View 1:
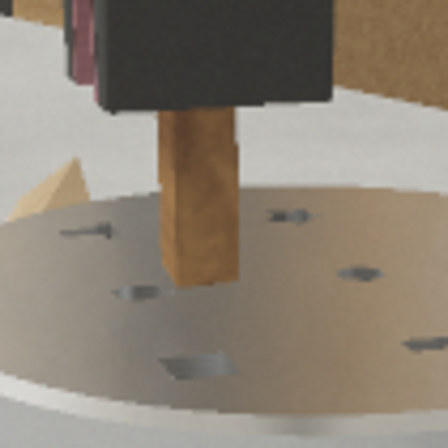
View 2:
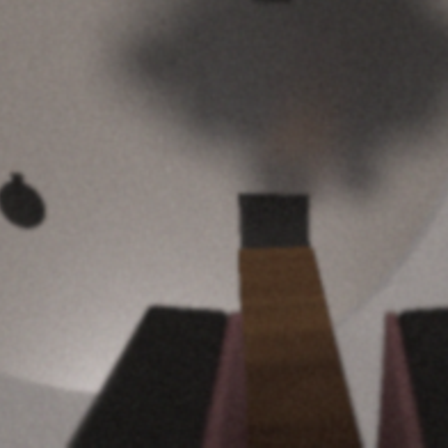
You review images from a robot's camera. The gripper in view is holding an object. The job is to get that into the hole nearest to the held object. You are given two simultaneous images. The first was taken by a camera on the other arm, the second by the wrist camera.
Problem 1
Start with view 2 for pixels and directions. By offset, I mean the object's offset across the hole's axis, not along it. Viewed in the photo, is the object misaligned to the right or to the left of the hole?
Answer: Right
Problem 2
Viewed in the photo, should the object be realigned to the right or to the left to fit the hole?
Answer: Left
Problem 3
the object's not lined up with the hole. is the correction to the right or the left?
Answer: to the left
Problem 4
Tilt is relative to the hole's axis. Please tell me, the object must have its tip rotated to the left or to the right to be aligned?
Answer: To the right.
